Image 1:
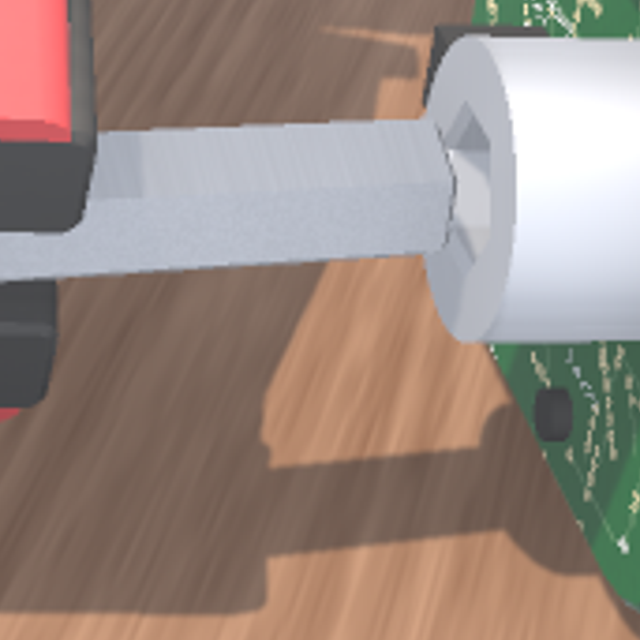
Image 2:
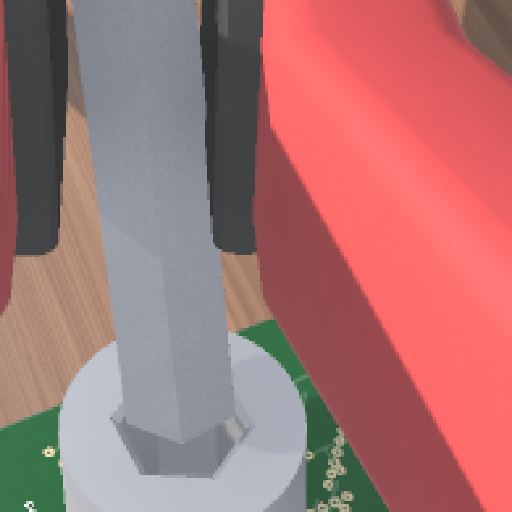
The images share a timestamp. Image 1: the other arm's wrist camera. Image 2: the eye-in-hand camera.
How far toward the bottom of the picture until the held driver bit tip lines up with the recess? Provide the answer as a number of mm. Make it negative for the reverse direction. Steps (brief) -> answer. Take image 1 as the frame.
Tip at (430, 187), recess at (465, 189)
Gap along the axis ≈ 2.2 mm
Pushed straight in, it lands at (464, 187)
Its miss has a component of 1.9 px toward the top of the picture
Scale that way ≈ 16.08 px/mm
Offset = 1.9 / 16.08 = 0.1 mm
Answer: 0.1
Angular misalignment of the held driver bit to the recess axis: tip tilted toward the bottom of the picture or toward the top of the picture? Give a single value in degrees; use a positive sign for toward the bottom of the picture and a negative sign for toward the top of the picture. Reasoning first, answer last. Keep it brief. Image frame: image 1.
Tip at (430, 187)
20 mm back along its center line: (122, 203)
If it were straight, that would be at (112, 185)
The difference has a component of 17.7 px toward the bottom of the picture
At about 16.82 px/mm, that's 17.7 / 16.82 = 1.1 mm
Its back end leans asin(1.1 / 20) = 3° that way, so its tip points toward the top of the picture
Answer: -3
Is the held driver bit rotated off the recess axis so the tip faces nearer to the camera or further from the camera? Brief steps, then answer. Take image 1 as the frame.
If it were straight, the held driver bit would be seen about 72° from end-on
It's seen about 66° from end-on
Its back end leans 72 - 66 = 6° nearer to the camera, so its tip points further from the camera
Answer: Further
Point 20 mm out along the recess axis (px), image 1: (149, 188)
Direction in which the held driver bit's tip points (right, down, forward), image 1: [0.93, -0.04, 0.38]
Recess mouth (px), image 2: (182, 420)
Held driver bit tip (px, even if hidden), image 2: (180, 401)
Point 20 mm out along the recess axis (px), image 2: (174, 221)
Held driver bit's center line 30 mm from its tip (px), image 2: (141, 56)
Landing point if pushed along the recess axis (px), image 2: (181, 422)
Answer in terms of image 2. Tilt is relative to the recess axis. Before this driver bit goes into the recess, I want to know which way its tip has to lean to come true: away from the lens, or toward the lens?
Away from the lens
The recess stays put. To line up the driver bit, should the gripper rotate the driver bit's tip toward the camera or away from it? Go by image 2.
Rotate the tip 6° away from the camera.
